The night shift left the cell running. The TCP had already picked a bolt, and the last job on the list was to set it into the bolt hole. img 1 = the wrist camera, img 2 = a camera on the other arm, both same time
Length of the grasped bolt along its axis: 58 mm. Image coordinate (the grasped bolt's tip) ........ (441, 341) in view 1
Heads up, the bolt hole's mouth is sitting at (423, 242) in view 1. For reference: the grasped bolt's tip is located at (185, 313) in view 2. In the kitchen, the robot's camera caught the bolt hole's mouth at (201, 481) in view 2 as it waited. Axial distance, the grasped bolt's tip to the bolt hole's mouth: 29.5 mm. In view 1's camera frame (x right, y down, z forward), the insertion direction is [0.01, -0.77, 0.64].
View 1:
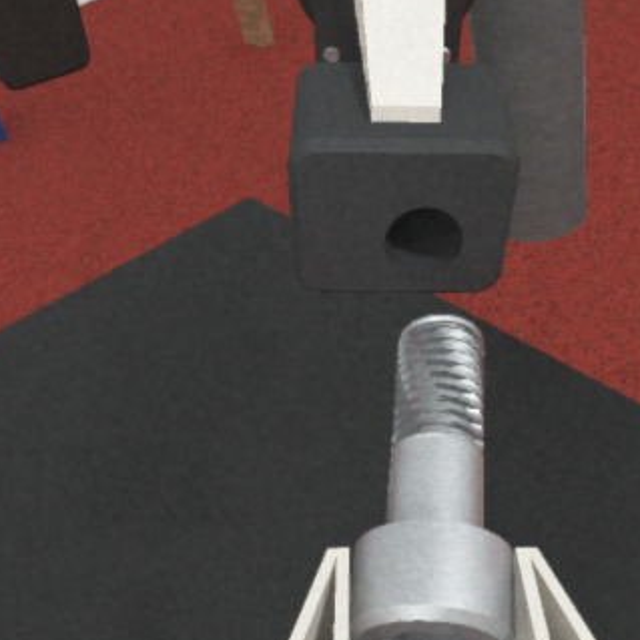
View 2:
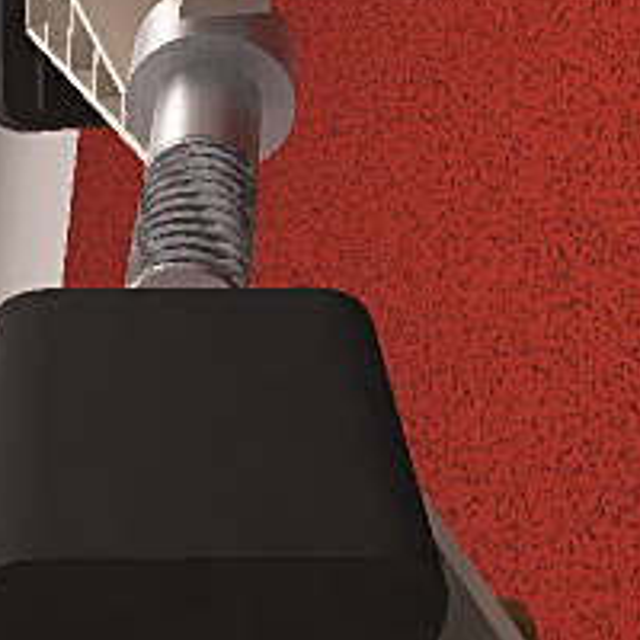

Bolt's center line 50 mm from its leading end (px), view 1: (431, 595)
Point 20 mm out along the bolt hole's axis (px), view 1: (428, 305)
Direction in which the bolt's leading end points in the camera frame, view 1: [0.08, -0.85, 0.52]
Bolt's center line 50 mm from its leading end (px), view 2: (212, 81)
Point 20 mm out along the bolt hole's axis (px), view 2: (187, 353)
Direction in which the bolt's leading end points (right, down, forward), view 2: [-0.15, 0.69, -0.71]
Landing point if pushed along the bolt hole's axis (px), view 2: (205, 492)
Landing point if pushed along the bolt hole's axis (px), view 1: (432, 244)
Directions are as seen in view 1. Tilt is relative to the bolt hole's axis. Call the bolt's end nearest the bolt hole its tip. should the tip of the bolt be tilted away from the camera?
yes
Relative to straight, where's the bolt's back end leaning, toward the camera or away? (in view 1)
It's leaning away from the camera.
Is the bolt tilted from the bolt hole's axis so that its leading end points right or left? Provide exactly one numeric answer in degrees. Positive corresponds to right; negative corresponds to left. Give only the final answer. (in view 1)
6
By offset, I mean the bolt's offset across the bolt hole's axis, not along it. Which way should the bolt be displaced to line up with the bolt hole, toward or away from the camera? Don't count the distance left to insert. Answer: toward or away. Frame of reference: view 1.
toward
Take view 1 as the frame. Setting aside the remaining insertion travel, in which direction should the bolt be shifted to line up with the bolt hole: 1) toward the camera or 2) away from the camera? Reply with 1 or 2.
1
